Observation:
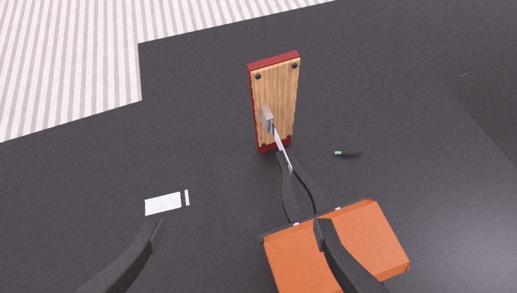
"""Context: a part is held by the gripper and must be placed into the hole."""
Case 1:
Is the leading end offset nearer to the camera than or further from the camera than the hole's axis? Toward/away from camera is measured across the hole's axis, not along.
nearer
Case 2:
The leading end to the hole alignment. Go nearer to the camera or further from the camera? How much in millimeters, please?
further, 3.7 mm
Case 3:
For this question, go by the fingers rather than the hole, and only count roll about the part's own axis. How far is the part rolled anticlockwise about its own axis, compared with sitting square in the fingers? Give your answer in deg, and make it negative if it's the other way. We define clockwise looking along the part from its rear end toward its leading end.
0.0
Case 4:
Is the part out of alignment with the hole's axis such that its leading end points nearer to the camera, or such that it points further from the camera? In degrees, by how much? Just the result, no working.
further, 0.3°
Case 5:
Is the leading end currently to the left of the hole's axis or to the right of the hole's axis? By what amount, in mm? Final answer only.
right, 1.1 mm
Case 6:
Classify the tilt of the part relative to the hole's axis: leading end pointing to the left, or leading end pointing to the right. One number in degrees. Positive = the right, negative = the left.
-0.1
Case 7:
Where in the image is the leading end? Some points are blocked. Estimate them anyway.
[271, 125]
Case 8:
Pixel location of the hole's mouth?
[270, 125]
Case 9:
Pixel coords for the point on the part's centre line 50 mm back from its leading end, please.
[289, 168]
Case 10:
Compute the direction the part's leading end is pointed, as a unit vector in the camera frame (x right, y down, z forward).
[-0.33, -0.83, 0.46]
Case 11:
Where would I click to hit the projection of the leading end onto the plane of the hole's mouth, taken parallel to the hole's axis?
[270, 123]
